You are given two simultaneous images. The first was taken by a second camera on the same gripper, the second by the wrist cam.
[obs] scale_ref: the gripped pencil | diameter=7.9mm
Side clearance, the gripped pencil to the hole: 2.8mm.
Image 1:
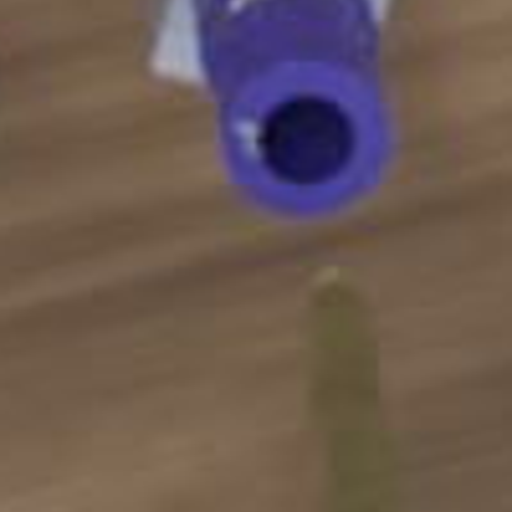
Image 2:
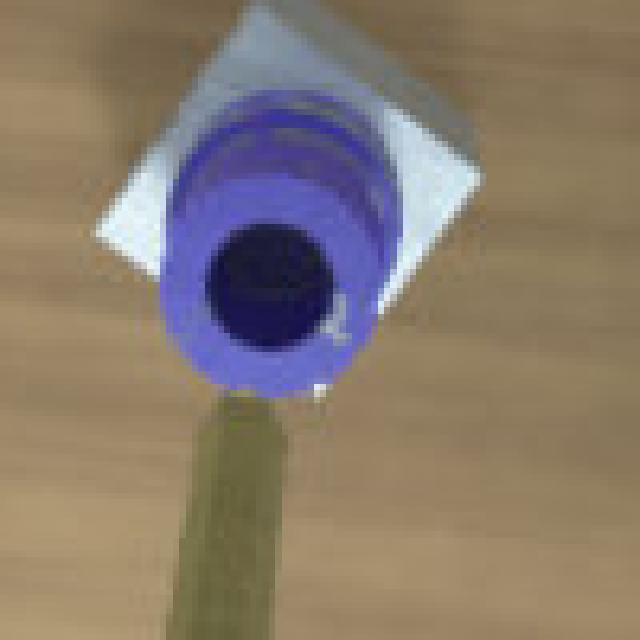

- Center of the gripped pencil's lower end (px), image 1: [329, 265]
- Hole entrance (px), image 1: [306, 140]
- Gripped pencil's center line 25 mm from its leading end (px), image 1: [339, 351]
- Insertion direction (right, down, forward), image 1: [-0.06, -0.48, 0.88]
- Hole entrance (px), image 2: [269, 287]
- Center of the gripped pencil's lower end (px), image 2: [248, 390]
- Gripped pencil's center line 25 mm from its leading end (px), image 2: [237, 477]
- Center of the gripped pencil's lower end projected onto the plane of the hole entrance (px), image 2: [267, 305]
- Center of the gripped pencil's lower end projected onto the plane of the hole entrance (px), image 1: [303, 127]
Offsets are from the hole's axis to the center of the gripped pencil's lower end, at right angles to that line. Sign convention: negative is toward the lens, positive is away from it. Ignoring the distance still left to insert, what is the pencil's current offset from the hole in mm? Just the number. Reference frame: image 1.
-1.9
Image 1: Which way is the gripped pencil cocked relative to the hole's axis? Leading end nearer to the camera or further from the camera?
Further
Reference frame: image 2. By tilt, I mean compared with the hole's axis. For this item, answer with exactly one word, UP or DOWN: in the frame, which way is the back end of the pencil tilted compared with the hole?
DOWN
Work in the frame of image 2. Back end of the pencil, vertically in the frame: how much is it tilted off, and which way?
5°, down
